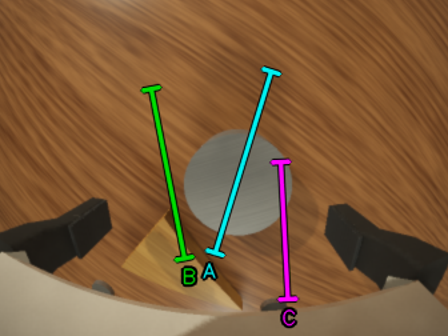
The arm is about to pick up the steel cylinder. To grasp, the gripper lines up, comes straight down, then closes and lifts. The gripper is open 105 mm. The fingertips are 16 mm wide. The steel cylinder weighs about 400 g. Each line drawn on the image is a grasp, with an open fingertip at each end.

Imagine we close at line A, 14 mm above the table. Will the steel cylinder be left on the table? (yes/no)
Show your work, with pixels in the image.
Open fingertips: (215, 252) and (271, 71)
Way in: clear.
The fingers overlap it by 11 mm from their tips.
Width at the pads: 51 mm
Once gripped, the pads press on it head-on.
Weight: about 400 g
Center of mass: (237, 180), 0 mm horizontally from the middle of where it's gripped
The pads can hold that.
Answer: no
